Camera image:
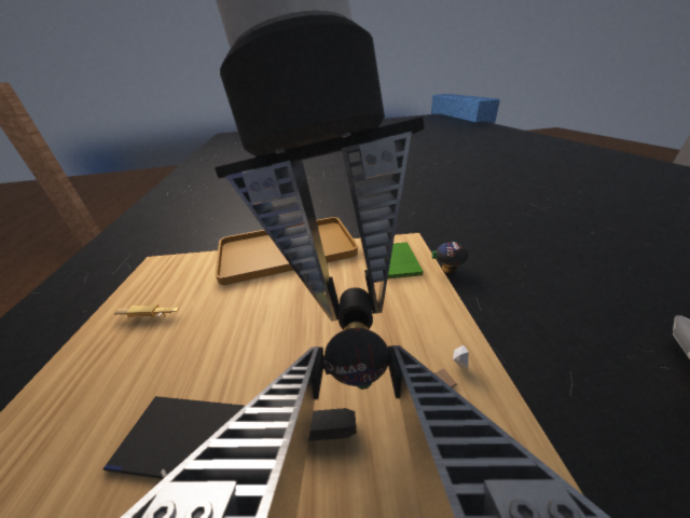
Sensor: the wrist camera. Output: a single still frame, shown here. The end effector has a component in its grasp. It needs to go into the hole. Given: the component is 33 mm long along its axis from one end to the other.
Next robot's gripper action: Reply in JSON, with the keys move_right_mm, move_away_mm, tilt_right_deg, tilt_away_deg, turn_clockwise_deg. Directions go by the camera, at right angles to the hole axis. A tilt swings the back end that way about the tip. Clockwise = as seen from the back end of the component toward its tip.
{"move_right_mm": 0.0, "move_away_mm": 0.0, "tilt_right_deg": 0, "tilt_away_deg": 0, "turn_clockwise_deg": 0}
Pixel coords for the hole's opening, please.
[355, 320]
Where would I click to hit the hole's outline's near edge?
[355, 309]
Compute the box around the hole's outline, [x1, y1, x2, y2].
[342, 310, 368, 331]
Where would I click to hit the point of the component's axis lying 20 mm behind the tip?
[356, 354]
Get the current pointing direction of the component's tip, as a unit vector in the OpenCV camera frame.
[0.01, -0.43, 0.90]
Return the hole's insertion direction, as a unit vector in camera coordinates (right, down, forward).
[0.01, -0.43, 0.90]
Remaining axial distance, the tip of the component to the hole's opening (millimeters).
10.2 mm
